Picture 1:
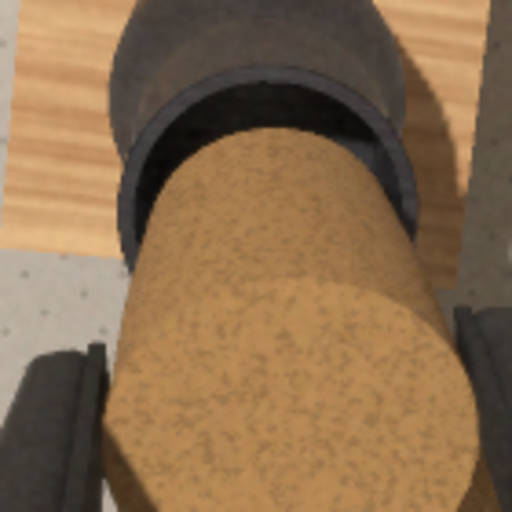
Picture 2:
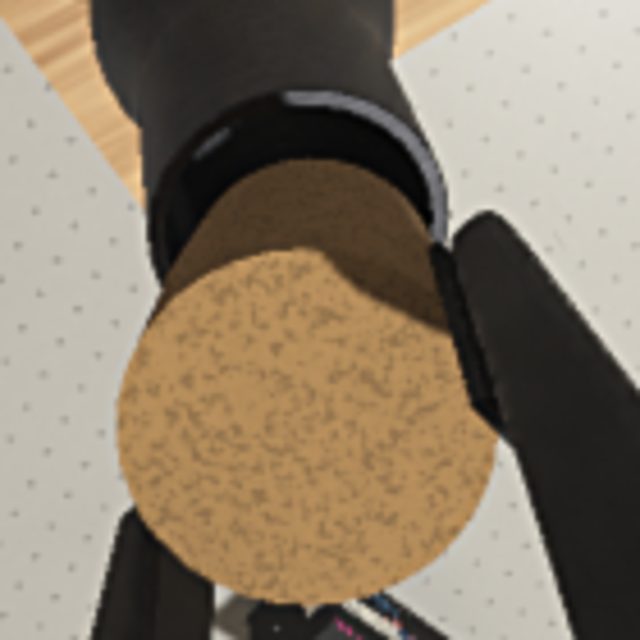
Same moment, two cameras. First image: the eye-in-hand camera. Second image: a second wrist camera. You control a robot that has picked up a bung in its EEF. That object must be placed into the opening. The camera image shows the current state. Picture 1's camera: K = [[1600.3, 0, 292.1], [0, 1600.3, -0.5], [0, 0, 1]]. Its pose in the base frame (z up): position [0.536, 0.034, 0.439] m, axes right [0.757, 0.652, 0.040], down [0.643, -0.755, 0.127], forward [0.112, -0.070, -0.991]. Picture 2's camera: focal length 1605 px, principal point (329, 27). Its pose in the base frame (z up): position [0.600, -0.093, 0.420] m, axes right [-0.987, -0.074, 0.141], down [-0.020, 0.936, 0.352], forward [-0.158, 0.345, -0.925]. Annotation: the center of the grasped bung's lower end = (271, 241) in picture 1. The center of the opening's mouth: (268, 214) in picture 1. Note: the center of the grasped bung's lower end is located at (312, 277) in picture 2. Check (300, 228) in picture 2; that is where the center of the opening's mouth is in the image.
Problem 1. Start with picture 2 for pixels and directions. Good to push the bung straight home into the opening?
Not yet. Swing the bung's rear end 6 degrees right and 11 degrees to the far side, pivoting on its leading end. Then slide it straight in.
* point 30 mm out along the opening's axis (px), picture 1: (275, 288)
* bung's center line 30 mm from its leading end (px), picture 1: (285, 387)
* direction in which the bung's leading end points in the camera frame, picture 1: [-0.06, -0.34, 0.94]
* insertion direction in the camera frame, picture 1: [-0.04, -0.13, 0.99]
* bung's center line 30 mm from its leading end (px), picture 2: (308, 387)
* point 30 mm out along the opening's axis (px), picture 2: (335, 362)
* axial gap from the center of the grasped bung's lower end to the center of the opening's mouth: 12.0 mm
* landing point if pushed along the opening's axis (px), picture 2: (299, 228)
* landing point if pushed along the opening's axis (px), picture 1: (268, 214)
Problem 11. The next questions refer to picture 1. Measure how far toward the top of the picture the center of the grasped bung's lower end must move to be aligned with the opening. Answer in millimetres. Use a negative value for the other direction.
0.0
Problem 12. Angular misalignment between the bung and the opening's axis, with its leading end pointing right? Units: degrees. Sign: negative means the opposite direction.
-1
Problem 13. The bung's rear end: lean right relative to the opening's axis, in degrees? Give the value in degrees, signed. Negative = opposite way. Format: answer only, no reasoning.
1
